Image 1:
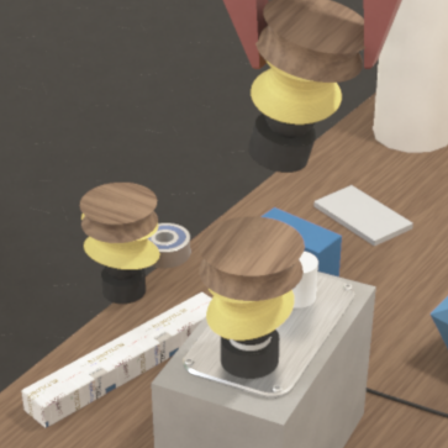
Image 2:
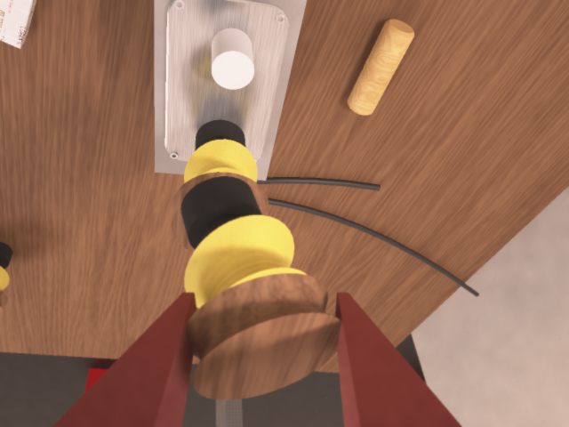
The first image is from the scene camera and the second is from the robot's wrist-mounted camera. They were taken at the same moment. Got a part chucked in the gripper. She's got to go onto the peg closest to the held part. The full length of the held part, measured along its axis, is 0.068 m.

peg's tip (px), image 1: [298, 262]
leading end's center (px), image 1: [277, 154]
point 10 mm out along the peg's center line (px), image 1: [299, 245]
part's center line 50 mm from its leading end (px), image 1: [306, 60]
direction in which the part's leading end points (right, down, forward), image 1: [-0.17, 0.68, 0.71]
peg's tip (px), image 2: [232, 70]
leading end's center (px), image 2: [217, 203]
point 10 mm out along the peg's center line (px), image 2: [233, 82]
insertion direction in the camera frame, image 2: [-0.10, -0.74, 0.67]
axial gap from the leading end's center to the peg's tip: 70.3 mm
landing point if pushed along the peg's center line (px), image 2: [216, 100]
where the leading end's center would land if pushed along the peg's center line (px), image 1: [274, 277]
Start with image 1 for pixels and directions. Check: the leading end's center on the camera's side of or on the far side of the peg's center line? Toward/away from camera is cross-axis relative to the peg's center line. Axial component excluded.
camera's side
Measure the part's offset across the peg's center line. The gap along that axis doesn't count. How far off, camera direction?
13.7 mm too close to the camera.
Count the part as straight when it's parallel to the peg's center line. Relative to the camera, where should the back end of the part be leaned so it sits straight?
Away from the camera
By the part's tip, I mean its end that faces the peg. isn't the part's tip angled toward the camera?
no
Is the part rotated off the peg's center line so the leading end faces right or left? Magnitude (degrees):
left, 13°
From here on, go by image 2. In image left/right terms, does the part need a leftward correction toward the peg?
No
